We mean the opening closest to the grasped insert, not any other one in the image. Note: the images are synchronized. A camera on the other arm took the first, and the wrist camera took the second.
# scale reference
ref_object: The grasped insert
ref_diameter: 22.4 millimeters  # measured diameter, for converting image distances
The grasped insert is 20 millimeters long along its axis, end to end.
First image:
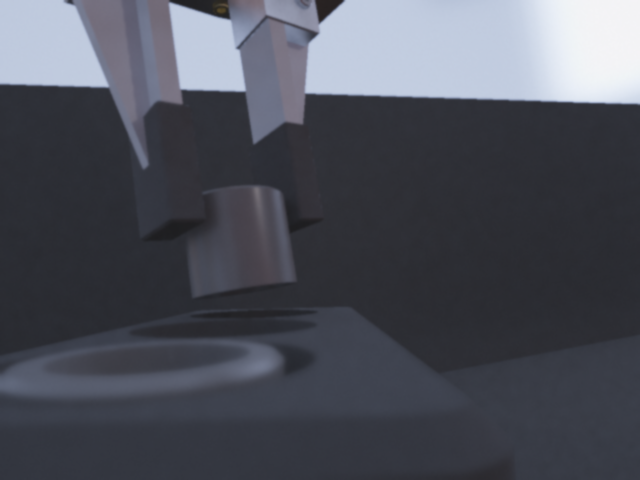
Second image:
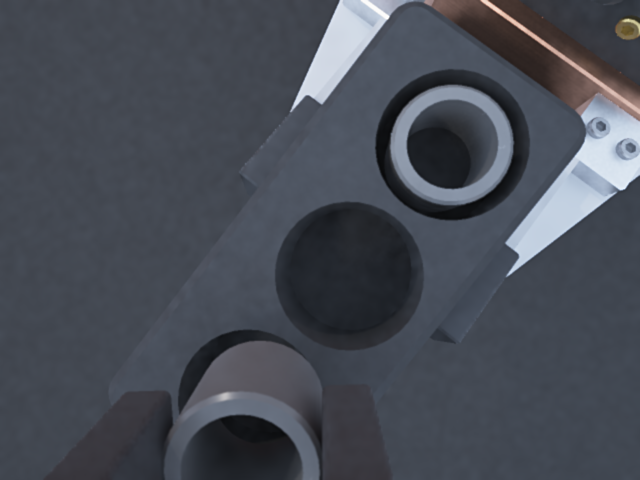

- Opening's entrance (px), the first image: (255, 313)
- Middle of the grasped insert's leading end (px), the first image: (245, 290)
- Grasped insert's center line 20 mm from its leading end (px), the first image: (233, 201)
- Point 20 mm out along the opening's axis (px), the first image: (254, 224)
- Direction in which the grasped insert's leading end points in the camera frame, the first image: [0.17, 0.98, -0.14]
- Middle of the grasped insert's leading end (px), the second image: (261, 400)
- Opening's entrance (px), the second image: (248, 402)
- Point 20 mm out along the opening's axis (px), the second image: (216, 451)
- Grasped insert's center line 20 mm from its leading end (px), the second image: (242, 470)
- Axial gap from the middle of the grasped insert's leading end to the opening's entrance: 5.1 mm
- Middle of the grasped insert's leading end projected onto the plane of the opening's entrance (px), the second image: (267, 391)
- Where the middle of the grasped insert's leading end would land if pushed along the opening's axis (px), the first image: (246, 314)
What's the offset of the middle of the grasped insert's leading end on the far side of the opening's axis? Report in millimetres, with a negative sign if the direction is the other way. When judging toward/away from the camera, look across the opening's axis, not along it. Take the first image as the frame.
-3.7
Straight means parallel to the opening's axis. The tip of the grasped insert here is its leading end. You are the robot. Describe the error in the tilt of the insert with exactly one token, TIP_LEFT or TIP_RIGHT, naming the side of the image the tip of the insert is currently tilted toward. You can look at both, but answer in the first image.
TIP_RIGHT
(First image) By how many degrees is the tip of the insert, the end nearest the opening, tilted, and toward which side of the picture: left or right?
8° to the right
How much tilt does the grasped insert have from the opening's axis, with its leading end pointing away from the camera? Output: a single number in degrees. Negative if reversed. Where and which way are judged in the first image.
-4
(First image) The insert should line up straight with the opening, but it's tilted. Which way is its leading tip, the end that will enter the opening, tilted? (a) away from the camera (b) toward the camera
b
